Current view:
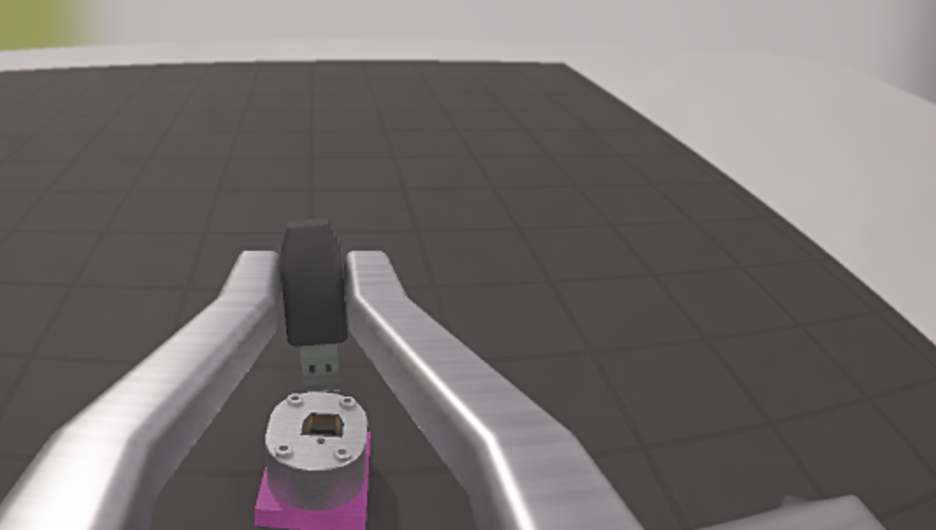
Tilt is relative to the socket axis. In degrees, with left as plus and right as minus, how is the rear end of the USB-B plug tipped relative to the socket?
+5°

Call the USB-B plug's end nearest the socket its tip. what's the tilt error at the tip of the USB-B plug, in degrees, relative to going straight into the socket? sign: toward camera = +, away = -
+10°

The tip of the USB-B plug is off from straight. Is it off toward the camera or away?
toward

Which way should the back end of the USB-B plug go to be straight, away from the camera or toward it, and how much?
Toward the camera, 10 degrees.

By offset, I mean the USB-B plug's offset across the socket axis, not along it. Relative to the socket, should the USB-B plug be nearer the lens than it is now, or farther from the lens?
Farther

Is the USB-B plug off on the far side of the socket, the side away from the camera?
No
